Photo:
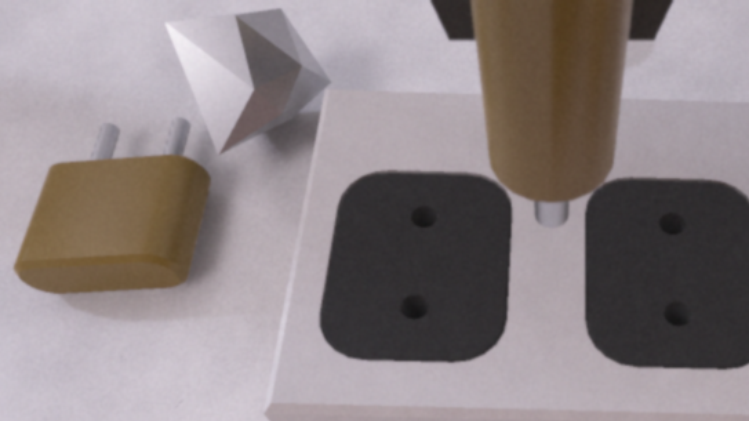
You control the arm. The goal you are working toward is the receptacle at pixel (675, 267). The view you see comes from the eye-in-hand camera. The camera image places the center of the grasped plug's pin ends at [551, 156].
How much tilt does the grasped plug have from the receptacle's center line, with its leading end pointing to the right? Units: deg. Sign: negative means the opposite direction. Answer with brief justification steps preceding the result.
Leading end at [551, 156]
20 mm back along its center line: [551, 34]
If it were straight, that would be at [556, 31]
The difference has a component of 3.6 px to the left
At about 9.15 px/mm, that's 3.6 / 9.15 = 0.4 mm
Its rear end leans asin(0.4 / 20) = 1° that way, so its leading end points to the right
Answer: 1
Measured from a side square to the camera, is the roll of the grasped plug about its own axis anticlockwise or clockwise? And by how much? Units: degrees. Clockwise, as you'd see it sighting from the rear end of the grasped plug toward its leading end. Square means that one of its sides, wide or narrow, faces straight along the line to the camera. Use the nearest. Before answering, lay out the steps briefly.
Across its leading end, its midline runs from [535, 156] to [567, 156]
Square to the camera, that would run from [535, 156] to [567, 156]
So it's rolled about 0°
Answer: 0 degrees
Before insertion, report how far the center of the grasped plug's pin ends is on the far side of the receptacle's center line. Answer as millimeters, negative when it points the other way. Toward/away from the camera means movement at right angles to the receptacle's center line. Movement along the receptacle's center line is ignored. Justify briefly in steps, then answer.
Leading end at [551, 156], receptacle at [675, 267]
Gap along the axis ≈ 35.8 mm
Pushed straight in, it lands at [546, 296]
Its miss has a component of 50.0 px nearer to the camera
Scale that way ≈ 4.82 px/mm
Offset = 50.0 / 4.82 = 10.4 mm
Answer: -10.4
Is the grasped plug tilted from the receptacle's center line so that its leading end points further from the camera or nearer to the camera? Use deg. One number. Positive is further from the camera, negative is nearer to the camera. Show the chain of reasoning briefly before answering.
If it were straight, the grasped plug would be seen about 41° from end-on
It's seen about 40° from end-on
Its rear end leans 41 - 40 = 1° nearer to the camera, so its leading end points further from the camera
Answer: 1
